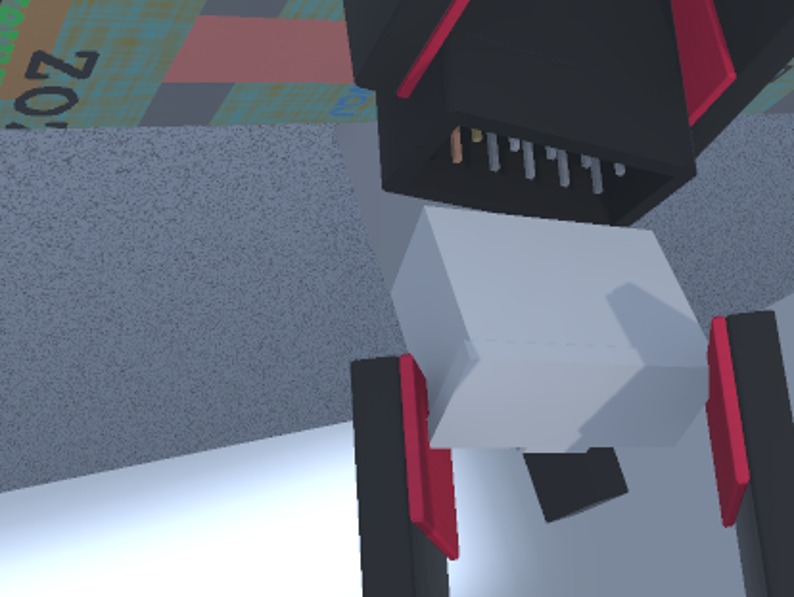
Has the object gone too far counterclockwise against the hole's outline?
Yes

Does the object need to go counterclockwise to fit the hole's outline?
No

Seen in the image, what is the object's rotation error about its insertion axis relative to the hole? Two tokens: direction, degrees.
anticlockwise 5

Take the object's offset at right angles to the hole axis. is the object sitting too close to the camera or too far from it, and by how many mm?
too close to the camera, 2.0 mm

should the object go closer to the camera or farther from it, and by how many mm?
farther from the camera, 2.0 mm

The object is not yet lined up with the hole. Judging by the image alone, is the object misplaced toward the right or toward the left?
Toward the left

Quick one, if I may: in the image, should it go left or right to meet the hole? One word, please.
right

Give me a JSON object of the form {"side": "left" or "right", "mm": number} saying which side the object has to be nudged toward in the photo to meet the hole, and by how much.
{"side": "right", "mm": 2.7}

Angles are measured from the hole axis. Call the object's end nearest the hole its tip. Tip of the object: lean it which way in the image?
Right

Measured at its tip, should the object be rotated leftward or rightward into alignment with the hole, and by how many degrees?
Rightward, 12°

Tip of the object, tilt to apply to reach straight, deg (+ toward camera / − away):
18°

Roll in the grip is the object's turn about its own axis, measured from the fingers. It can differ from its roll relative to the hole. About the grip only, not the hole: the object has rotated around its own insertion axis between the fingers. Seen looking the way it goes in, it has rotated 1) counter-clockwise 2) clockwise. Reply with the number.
2
